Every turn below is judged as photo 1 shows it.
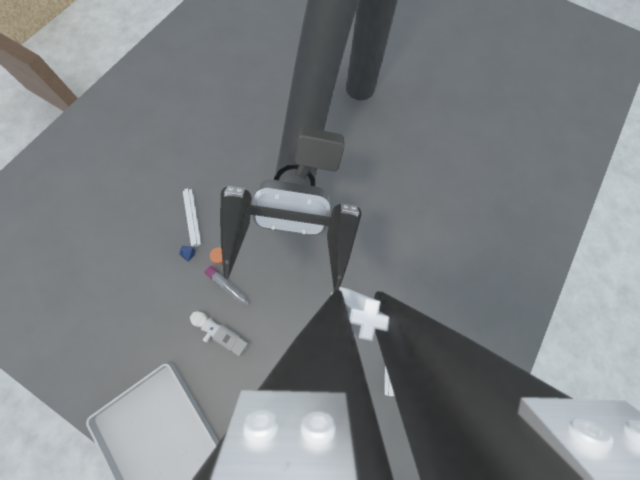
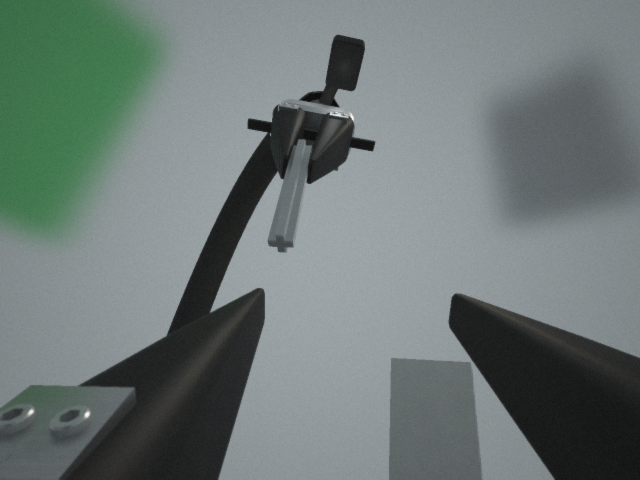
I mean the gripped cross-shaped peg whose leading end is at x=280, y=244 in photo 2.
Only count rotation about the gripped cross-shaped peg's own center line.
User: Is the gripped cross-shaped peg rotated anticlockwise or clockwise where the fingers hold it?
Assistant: Clockwise
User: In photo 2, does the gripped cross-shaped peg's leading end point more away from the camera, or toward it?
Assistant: Toward
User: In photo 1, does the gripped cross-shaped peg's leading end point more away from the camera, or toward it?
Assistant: Away
